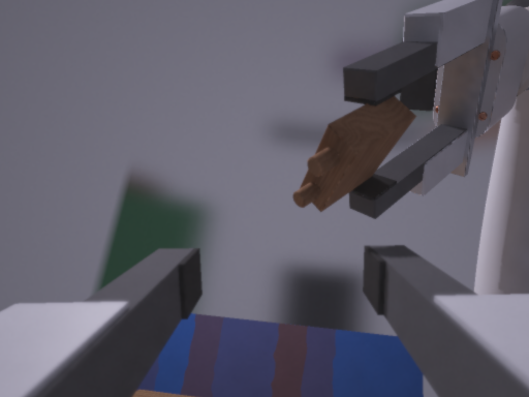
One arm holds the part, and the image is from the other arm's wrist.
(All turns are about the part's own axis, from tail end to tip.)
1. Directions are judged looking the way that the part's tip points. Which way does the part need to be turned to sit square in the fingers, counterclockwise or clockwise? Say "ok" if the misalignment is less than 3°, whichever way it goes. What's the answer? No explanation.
clockwise
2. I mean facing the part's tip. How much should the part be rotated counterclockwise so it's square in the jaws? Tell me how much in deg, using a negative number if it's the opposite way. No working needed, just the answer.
32
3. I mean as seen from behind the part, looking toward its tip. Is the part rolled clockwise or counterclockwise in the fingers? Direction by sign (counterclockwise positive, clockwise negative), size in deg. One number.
32
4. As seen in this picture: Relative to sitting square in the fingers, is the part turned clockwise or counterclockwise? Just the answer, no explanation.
clockwise
